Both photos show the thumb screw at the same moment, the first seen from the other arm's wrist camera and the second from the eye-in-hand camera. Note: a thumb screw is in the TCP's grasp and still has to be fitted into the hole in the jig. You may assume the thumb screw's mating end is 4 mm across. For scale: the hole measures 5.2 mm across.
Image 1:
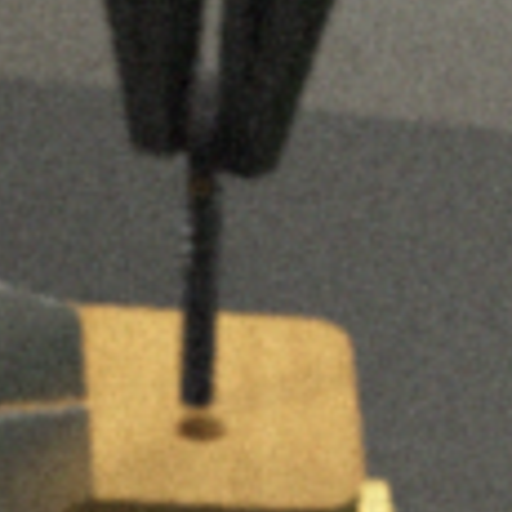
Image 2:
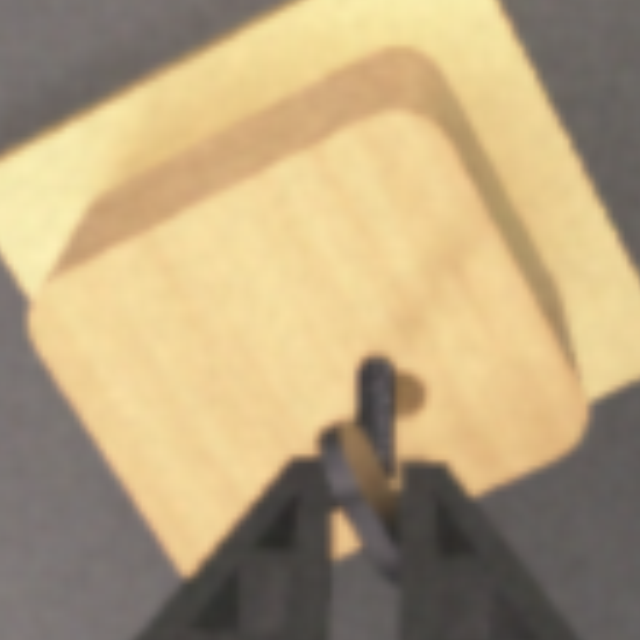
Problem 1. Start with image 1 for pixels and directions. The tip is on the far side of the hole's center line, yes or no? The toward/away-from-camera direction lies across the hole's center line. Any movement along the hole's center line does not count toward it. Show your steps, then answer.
Image 1: tip at x=196, y=401, hole at x=201, y=427
Image 2: tip at x=376, y=370, hole at x=400, y=395
Let g be the gap along the axis, d the offset away from image 1's camera, and s the offset to the right in image 1
s ≈ -0.5 mm
In image 1 it looks 2.7 mm out along the axis: 0.86 g + 0.52 d = 2.7
In image 2 it looks -2.4 mm out along the axis: 0.4 g - 0.79 d - 0.47 s = -2.4
Solving: g = 0.9 mm, d = 3.8 mm
So: Yes
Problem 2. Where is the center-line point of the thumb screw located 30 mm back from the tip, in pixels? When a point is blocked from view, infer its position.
x=206, y=113
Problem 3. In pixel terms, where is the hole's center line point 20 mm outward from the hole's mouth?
x=207, y=242
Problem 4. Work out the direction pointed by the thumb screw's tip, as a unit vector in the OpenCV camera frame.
[-0.07, 0.87, 0.49]
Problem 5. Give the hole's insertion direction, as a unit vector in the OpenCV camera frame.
[-0.07, 0.87, 0.49]
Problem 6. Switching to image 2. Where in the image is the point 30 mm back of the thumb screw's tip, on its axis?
x=370, y=511
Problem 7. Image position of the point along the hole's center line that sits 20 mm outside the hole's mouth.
x=399, y=485
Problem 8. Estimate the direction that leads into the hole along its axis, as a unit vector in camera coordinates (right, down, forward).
[0.05, -0.38, 0.92]
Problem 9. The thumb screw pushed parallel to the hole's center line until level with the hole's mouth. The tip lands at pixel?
x=376, y=367
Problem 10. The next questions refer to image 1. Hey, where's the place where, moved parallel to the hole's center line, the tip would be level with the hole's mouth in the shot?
x=196, y=408
